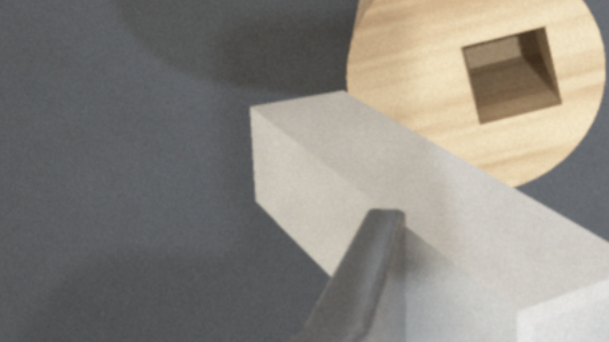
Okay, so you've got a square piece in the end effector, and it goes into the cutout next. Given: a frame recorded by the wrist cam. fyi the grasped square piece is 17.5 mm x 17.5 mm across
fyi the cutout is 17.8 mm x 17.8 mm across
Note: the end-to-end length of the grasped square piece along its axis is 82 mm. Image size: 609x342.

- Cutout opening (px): (512, 76)
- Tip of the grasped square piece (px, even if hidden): (298, 143)
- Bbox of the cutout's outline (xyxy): [459, 26, 562, 125]
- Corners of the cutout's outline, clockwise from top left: (459, 47), (545, 26), (562, 104), (479, 125)
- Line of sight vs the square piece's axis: 28 deg
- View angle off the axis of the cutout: 22 deg
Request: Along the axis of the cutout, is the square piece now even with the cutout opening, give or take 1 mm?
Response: No
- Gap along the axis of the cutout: 20 mm
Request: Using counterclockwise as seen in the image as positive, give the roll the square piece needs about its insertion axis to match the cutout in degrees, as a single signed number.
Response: 15
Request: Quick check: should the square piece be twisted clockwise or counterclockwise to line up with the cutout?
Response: counterclockwise
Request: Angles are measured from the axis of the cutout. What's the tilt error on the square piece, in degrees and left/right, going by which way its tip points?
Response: 28° left
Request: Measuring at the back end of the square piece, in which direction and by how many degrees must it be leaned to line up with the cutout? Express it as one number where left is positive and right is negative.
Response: +28°
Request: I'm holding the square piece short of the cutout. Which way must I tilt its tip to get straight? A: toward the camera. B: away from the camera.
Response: A
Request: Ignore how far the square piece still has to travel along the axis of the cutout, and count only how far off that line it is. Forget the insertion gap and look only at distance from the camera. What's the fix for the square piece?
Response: Move it toward the camera.
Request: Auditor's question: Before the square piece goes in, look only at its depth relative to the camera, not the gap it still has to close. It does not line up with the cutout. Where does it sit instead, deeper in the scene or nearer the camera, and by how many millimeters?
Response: Deeper in the scene, 5 mm
